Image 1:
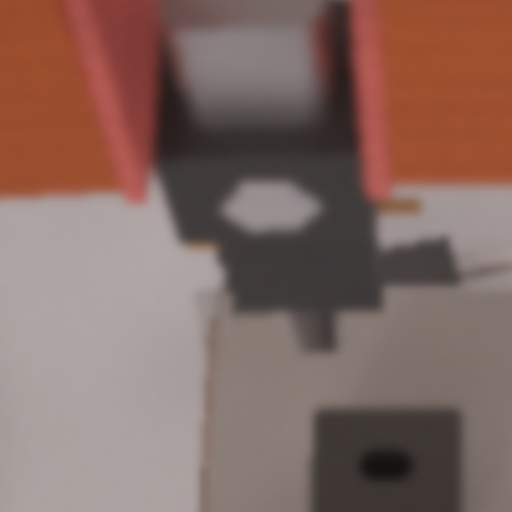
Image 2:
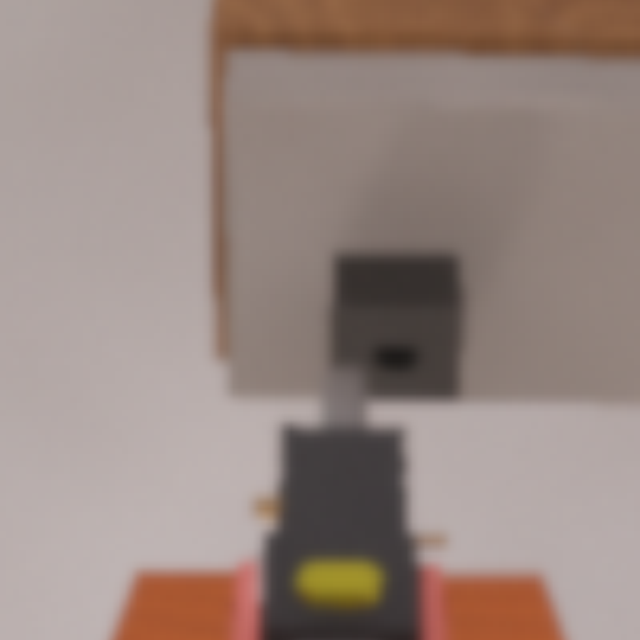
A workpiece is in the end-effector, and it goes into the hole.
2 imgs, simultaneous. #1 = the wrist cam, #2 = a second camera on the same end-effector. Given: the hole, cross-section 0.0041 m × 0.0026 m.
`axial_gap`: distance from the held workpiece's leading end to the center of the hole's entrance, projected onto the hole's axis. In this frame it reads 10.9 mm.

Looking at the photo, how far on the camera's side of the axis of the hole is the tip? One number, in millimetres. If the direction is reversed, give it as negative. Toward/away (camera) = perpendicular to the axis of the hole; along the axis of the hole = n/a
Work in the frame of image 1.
-5.7
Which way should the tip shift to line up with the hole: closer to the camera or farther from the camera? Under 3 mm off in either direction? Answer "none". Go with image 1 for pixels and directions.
Closer
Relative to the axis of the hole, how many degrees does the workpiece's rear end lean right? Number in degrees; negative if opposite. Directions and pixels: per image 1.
-1
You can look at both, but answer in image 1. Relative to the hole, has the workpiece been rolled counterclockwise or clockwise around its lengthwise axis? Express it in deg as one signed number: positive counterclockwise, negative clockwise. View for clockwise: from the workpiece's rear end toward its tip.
0
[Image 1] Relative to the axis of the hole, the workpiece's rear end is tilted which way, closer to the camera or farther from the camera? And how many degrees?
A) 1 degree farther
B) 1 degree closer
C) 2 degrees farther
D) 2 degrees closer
D
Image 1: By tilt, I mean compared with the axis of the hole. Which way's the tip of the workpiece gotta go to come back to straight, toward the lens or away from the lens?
Toward
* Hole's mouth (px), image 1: (386, 465)
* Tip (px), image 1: (317, 339)
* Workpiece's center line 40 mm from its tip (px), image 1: (250, 17)
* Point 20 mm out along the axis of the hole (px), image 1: (372, 348)
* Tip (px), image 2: (344, 379)
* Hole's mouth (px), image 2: (396, 357)
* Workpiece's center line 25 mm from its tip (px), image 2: (340, 588)
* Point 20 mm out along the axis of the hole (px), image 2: (399, 500)
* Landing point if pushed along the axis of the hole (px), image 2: (345, 306)
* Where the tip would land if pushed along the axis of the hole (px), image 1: (328, 402)
